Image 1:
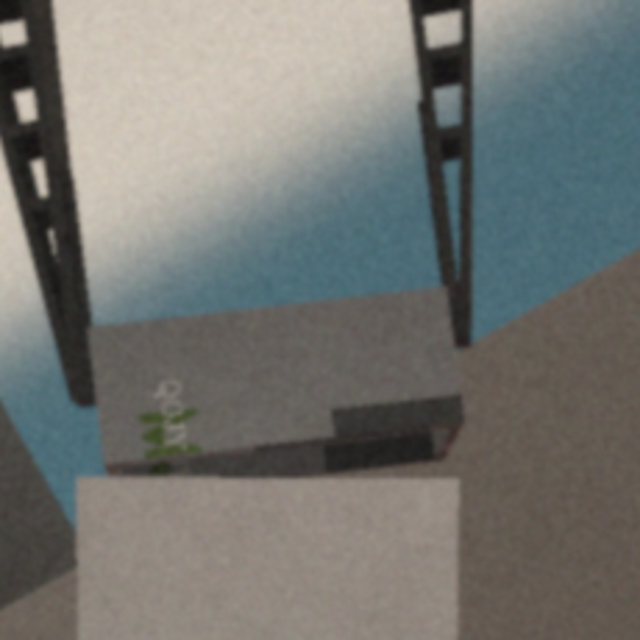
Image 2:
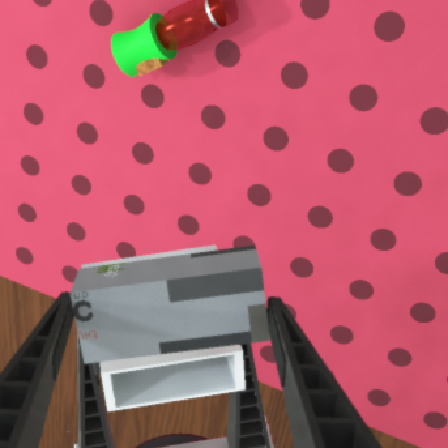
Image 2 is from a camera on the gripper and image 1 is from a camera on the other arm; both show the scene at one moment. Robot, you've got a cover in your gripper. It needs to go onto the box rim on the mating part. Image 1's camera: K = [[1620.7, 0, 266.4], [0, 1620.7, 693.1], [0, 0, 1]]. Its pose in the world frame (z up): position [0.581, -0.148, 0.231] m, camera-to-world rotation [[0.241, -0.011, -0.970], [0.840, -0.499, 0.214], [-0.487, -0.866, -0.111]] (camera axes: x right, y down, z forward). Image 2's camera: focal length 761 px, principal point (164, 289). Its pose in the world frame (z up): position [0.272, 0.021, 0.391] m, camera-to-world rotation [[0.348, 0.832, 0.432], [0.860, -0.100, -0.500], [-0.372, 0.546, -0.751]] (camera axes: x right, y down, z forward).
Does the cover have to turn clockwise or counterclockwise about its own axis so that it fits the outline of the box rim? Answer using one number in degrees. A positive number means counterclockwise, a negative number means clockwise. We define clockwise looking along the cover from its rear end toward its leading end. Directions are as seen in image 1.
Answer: -2

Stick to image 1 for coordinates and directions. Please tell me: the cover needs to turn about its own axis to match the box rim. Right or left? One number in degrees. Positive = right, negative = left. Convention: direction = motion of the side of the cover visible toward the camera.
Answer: -2

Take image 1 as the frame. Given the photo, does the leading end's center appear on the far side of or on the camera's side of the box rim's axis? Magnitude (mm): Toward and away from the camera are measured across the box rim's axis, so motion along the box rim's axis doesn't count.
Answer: 35 mm to the far side

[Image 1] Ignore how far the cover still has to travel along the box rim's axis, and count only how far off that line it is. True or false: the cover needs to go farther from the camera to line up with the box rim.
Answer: False

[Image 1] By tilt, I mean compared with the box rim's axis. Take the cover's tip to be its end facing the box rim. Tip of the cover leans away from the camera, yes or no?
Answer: No

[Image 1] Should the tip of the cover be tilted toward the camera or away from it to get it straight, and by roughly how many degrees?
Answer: Away from the camera, 10°

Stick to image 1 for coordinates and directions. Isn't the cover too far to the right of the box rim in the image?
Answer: Yes

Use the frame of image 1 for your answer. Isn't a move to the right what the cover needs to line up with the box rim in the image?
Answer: No

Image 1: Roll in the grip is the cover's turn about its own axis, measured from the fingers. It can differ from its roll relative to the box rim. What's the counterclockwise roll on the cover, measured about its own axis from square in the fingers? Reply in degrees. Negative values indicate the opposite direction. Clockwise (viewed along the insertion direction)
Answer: 10

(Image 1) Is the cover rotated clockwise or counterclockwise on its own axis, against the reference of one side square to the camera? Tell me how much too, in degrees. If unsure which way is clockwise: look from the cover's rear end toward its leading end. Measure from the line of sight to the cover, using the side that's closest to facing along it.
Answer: 4° counterclockwise
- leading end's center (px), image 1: (282, 463)
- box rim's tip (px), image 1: (267, 482)
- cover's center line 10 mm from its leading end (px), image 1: (273, 393)
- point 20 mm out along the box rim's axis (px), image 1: (268, 309)
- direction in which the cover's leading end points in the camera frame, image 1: [0.13, 0.99, -0.11]
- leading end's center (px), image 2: (171, 290)
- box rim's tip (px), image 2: (174, 381)
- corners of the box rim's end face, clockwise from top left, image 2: (100, 373), (242, 350), (245, 389), (107, 411)
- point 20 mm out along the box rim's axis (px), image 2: (183, 423)
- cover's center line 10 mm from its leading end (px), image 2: (171, 303)
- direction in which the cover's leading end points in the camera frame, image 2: [0.03, -0.35, 0.94]
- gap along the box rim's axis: 5 mm
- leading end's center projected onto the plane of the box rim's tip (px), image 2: (169, 282)
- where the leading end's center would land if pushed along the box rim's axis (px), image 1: (282, 497)
